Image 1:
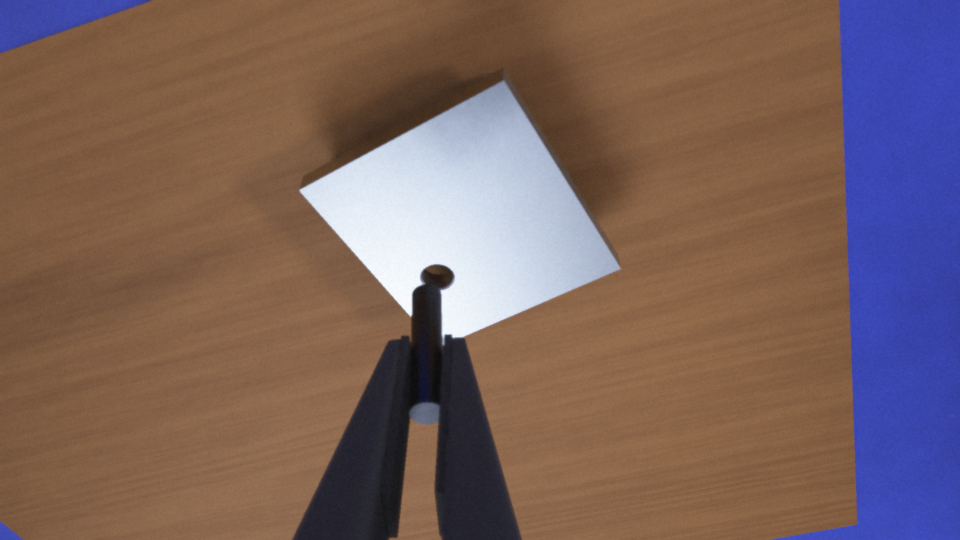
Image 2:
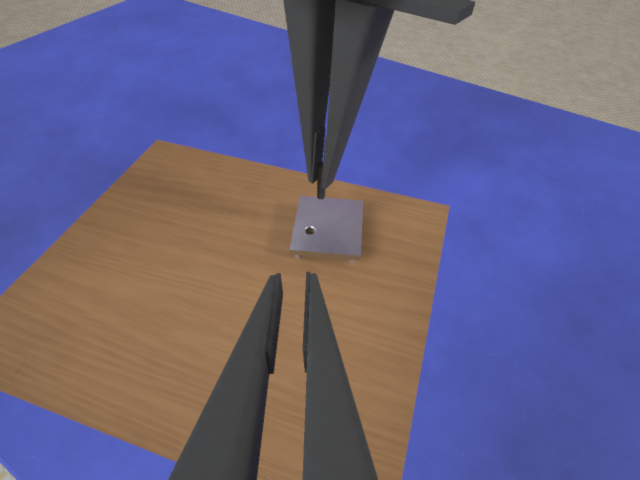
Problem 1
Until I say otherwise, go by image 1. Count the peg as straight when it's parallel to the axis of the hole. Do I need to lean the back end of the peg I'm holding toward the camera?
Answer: Yes.

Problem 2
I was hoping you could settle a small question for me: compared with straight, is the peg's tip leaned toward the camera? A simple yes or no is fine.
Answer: Yes

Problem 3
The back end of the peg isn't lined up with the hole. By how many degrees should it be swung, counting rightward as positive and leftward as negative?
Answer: -2°

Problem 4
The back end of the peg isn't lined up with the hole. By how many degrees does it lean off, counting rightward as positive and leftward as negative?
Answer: +2°

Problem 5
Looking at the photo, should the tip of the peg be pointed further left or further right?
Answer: It should be pointed further right.

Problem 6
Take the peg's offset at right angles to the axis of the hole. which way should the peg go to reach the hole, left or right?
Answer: right

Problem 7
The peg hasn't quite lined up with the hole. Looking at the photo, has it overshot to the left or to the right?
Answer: It has overshot to the left.

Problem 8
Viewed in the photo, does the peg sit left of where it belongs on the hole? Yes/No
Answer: Yes

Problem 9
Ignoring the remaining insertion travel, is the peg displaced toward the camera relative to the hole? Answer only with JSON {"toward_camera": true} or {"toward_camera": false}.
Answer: {"toward_camera": true}
